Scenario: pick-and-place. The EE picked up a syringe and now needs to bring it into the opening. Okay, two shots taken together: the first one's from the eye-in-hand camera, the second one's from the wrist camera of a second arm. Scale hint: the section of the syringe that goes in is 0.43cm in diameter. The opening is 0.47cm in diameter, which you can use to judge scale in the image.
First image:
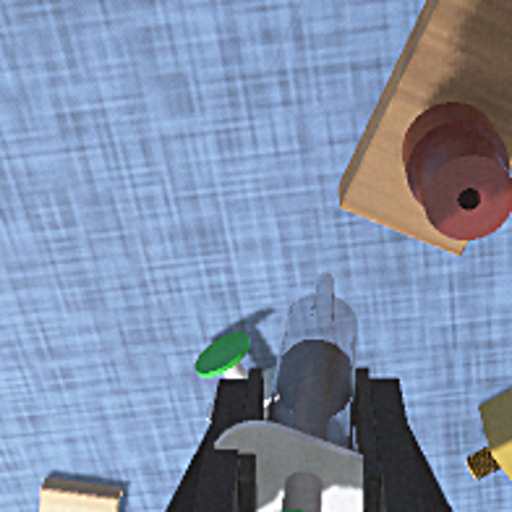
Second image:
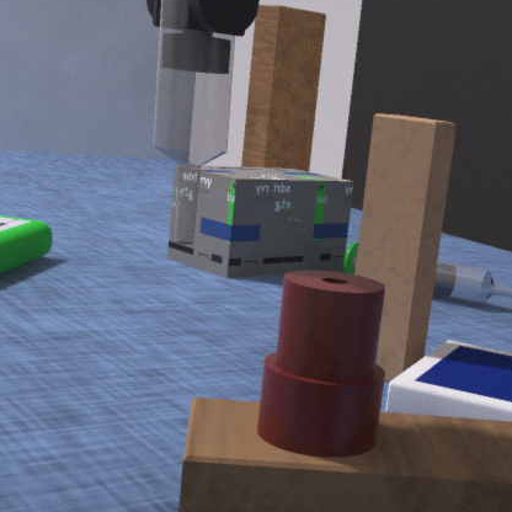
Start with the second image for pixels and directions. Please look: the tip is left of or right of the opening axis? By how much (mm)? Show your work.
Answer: Tip at (184, 243), opening at (334, 281)
Gap along the axis ≈ 0.9 mm
Pushed straight in, it lands at (183, 247)
Its miss has a component of 153.5 px left
Scale that way ≈ 5.37 px/mm
Offset = 153.5 / 5.37 = 28.6 mm
Answer: Left, 28.6 mm
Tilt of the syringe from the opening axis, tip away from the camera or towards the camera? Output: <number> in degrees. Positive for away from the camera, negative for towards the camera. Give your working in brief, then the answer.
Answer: If it were straight, the syringe would be seen about 80° from end-on
It's seen about 83° from end-on
Its back end leans 83 - 80 = 3° away from the camera, so its tip points towards the camera
Answer: -3
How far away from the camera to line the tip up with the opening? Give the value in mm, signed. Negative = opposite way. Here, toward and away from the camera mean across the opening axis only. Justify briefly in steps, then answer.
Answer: The second image: tip at (184, 243), opening at (334, 281)
The first image: tip at (325, 280), opening at (469, 199)
Let g be the gap along the axis, d the offset away from the second image's camera, and s the offset to the right in the second image
s ≈ -28.6 mm
In the second image it looks 3.9 mm out along the axis: 0.98 g + 0.19 d + 0.02 s = 3.9
In the first image it looks 4.6 mm out along the axis: 0.42 g - 0.69 d - 0.59 s = 4.6
Solving: g = 1.0 mm, d = 18.4 mm
Answer: -18.4
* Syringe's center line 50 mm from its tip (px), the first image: (309, 431)
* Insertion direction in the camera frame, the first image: [-0.03, -0.49, 0.87]
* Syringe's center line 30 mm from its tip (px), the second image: (194, 85)
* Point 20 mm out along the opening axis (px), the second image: (347, 169)
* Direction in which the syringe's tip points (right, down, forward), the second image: [-0.09, 0.98, 0.17]
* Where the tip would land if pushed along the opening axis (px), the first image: (325, 278)
